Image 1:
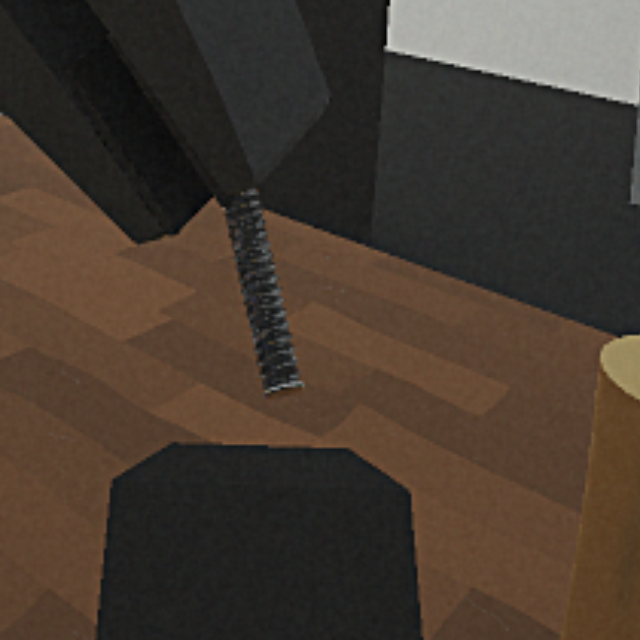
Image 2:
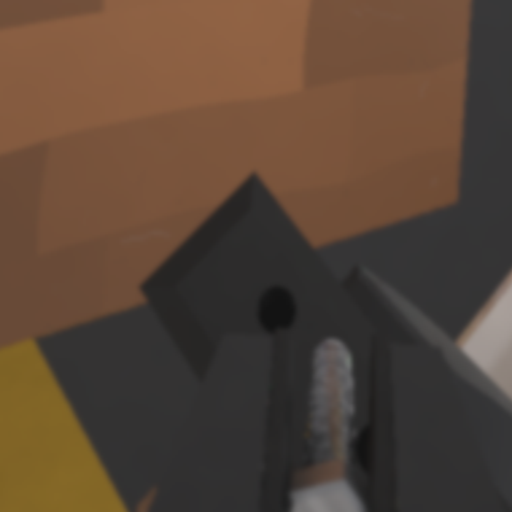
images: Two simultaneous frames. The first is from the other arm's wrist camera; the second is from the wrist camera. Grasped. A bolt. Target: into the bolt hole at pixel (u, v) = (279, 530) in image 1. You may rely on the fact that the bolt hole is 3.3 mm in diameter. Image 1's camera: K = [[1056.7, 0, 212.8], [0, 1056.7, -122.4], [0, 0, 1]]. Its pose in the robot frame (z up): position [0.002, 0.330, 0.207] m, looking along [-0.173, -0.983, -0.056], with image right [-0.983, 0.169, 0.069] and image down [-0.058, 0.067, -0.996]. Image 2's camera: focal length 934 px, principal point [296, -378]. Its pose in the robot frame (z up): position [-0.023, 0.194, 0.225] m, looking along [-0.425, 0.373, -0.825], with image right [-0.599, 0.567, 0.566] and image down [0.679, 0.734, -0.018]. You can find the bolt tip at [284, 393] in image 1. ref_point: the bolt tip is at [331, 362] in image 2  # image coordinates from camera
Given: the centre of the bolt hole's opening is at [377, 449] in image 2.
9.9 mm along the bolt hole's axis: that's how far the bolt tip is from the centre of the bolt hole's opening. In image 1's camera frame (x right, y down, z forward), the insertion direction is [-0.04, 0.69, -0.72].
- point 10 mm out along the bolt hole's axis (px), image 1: [278, 352]
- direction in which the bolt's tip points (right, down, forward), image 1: [0.20, 0.79, -0.58]
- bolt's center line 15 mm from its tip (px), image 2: [329, 446]
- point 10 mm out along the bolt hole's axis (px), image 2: [388, 453]
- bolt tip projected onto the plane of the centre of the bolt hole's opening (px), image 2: [326, 368]
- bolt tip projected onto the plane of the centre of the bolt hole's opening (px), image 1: [285, 561]
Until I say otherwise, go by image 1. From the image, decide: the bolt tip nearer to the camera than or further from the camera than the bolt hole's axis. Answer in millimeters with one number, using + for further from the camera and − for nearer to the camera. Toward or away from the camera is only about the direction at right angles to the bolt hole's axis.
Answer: 6
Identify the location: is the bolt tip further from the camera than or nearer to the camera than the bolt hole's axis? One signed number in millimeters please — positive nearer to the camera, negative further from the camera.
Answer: -6
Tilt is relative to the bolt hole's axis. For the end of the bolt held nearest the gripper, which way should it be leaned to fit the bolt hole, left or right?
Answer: right
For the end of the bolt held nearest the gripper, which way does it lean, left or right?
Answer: left
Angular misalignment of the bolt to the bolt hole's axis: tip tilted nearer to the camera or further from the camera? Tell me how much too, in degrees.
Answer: 10.9° further
